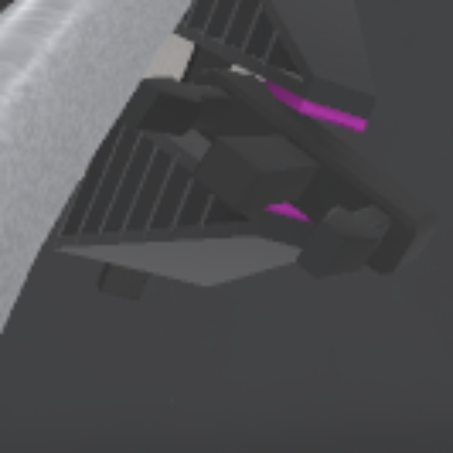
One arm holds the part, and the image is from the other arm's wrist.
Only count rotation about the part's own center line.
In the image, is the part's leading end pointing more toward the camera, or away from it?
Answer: toward
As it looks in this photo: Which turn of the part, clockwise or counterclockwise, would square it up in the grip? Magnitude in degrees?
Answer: counterclockwise, 14 degrees
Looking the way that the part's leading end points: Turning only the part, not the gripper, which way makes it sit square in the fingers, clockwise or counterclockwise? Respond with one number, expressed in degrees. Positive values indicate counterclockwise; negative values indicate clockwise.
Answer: -14
